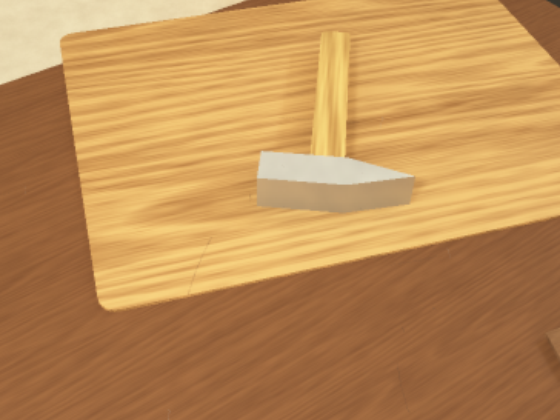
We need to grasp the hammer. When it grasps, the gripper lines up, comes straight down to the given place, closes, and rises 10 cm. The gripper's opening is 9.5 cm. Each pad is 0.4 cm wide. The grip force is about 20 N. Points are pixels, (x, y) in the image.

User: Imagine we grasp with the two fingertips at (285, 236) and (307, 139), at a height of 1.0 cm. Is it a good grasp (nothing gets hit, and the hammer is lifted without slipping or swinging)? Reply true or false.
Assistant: true
